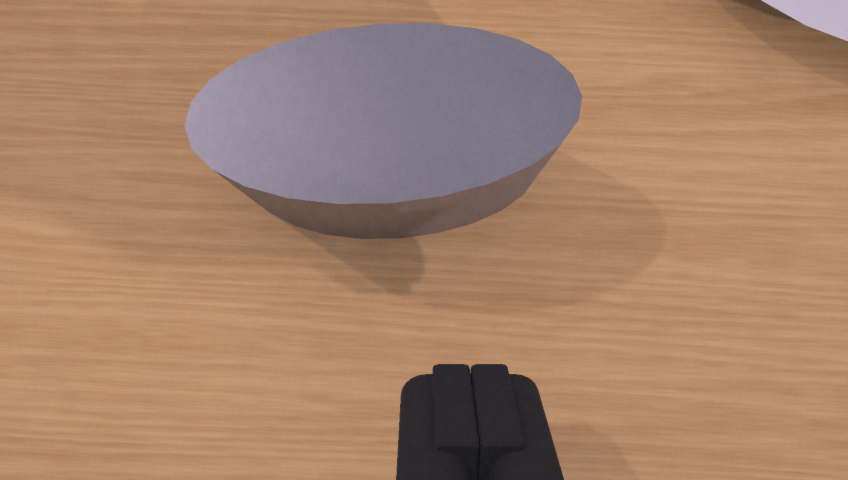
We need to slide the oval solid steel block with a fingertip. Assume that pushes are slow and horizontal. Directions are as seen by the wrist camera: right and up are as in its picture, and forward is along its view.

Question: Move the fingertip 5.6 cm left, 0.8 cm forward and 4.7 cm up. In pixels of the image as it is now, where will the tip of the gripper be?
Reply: [229, 180]

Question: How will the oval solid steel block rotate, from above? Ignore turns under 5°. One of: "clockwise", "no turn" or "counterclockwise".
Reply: clockwise
